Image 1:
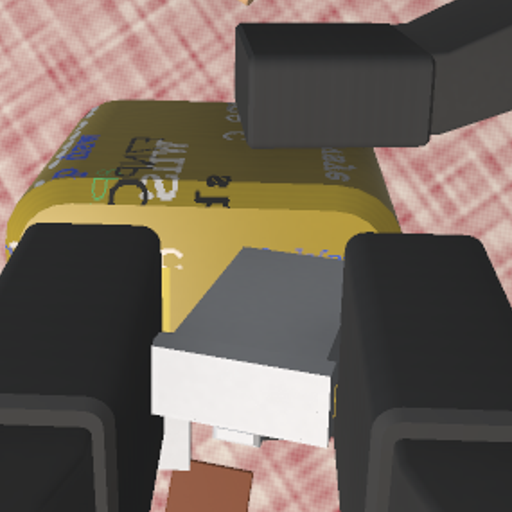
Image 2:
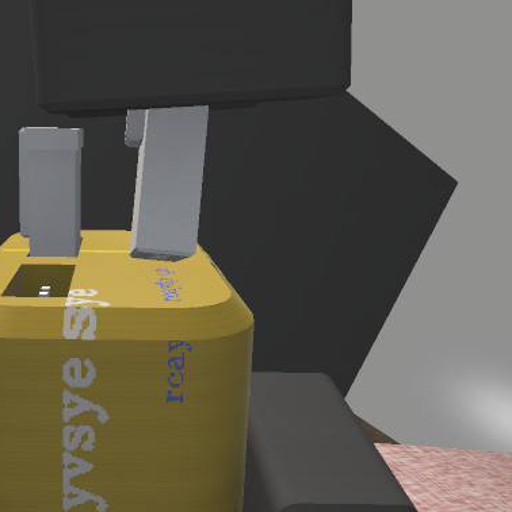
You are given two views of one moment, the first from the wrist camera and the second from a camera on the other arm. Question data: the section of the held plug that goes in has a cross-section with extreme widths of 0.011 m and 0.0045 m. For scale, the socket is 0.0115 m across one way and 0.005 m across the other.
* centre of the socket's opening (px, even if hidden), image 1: (294, 359)
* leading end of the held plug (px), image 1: (302, 277)
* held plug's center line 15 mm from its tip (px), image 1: (258, 356)
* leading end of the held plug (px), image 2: (158, 257)
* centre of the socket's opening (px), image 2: (42, 278)
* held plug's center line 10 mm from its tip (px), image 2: (169, 138)
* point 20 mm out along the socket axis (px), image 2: (40, 28)
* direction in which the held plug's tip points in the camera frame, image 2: [-0.09, 0.99, -0.05]
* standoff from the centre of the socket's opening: 2.1 mm
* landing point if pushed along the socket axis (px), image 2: (158, 281)
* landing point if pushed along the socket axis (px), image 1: (302, 266)
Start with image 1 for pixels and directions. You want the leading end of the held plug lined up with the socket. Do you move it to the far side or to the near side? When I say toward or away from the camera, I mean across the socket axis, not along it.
far side
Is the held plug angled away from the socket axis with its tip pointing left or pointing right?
right
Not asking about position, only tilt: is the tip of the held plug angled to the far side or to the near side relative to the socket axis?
far side
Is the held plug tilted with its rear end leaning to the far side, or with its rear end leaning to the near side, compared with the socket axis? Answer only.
near side
